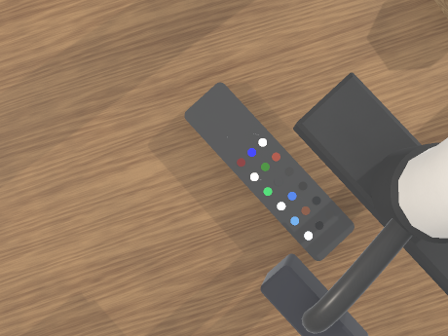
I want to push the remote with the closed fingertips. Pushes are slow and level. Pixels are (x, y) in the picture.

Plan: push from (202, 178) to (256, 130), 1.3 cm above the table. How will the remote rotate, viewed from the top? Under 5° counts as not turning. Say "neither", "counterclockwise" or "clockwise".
clockwise
